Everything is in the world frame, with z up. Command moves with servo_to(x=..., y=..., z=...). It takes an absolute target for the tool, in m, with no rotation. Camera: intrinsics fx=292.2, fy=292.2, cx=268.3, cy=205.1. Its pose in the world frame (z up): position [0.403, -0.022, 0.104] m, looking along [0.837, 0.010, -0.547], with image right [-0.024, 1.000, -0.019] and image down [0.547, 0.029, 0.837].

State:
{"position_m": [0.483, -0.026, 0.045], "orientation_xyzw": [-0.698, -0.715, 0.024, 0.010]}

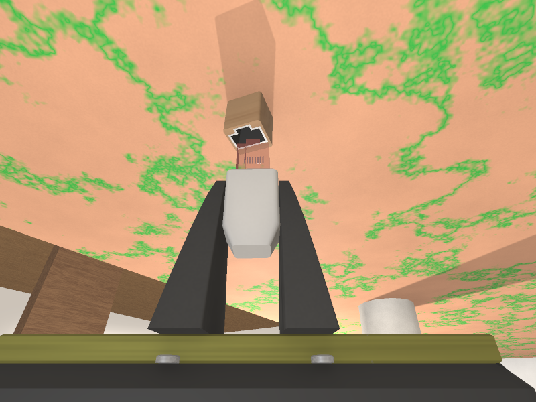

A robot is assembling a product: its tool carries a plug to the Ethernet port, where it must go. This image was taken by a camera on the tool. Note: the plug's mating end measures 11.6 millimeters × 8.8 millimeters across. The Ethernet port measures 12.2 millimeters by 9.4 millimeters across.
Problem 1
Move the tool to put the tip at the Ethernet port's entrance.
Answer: servo_to(x=0.487, y=-0.029, z=0.036)
